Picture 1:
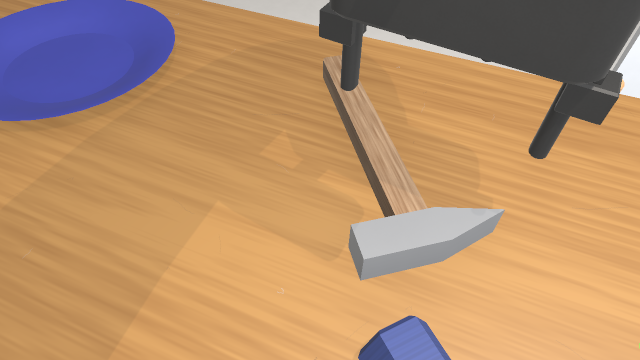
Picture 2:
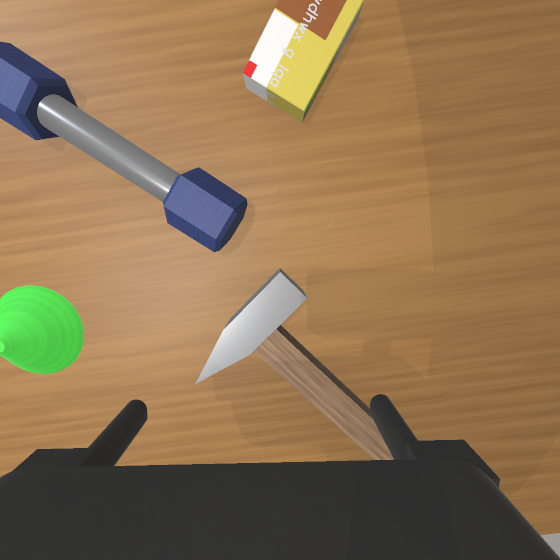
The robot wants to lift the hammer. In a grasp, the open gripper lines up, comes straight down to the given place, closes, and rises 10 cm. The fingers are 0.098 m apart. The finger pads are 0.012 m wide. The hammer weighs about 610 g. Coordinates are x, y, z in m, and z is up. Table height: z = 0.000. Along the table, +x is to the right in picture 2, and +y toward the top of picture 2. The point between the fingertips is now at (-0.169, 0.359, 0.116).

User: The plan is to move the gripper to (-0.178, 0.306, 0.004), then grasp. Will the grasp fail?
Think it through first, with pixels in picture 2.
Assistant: Open fingertips: (202, 384) and (313, 382)
Their height above the table: 0.004 m
Way in: a finger hits the hammer at (319, 398).
Answer: Yes.

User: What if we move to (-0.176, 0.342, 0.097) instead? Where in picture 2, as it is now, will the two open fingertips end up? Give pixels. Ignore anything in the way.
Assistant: (153, 416) and (341, 412)

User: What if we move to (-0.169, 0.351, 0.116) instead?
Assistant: (149, 426) and (368, 421)
